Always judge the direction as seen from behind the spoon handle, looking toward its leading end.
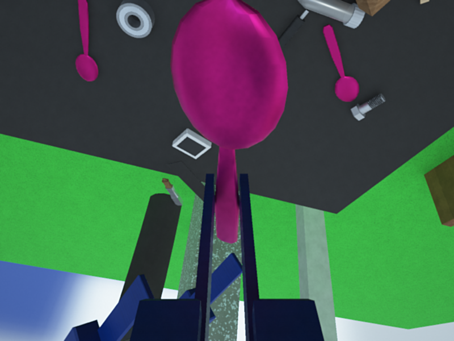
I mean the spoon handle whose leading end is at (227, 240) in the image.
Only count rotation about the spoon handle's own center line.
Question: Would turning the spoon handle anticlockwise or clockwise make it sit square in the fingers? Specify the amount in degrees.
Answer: anticlockwise, 17°
